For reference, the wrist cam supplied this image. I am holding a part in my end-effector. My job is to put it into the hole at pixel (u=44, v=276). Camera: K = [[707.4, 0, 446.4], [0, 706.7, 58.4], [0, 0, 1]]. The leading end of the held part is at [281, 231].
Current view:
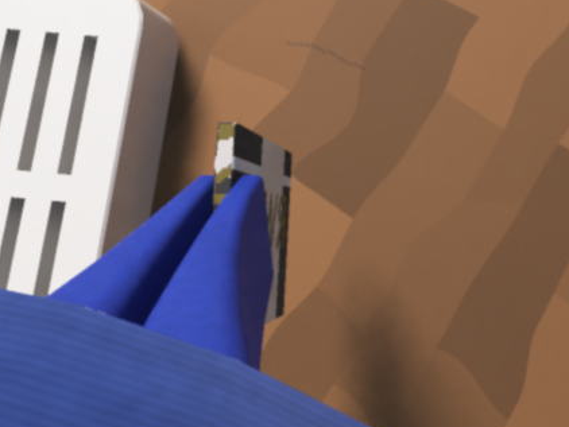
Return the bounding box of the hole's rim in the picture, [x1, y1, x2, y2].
[20, 200, 66, 355]
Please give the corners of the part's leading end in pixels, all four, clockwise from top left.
[279, 153], [292, 153], [284, 314], [269, 314]
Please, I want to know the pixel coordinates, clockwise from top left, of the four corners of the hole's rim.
[51, 200], [66, 201], [36, 355], [20, 354]
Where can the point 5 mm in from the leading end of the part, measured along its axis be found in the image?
[274, 231]
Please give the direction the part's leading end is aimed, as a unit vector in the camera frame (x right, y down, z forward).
[-0.01, 0.24, 0.97]
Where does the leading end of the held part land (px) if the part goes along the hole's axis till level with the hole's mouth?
[294, 230]
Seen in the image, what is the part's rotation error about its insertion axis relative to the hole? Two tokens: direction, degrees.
anticlockwise 5
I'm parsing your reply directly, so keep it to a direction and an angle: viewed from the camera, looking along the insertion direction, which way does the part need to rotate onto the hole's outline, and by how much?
clockwise 5°
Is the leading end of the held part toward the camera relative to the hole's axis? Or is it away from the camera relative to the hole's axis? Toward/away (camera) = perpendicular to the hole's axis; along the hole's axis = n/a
Toward
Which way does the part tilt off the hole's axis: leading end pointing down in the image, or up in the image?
Down
